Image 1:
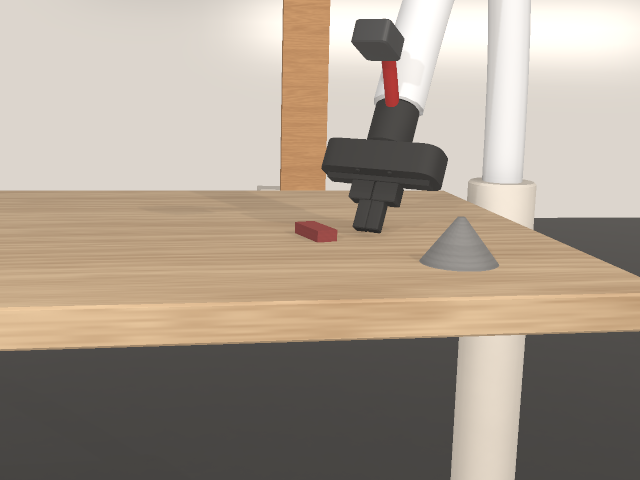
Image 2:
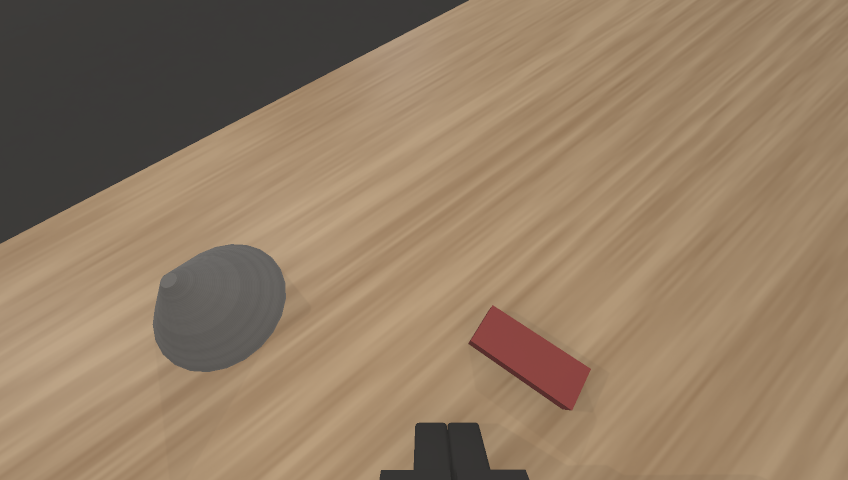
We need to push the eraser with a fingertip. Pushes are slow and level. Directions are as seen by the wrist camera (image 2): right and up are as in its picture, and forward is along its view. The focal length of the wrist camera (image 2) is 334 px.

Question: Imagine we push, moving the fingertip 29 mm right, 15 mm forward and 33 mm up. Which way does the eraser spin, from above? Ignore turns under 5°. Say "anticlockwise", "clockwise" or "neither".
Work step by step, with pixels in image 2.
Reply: The push goes from (446, 433) to (504, 347).
In image 2, it goes mostly up.
The center of mass is at (526, 355).
The push's line passes left of the center of mass.
Pushing up, left of the center of mass, turns it clockwise.
Answer: clockwise
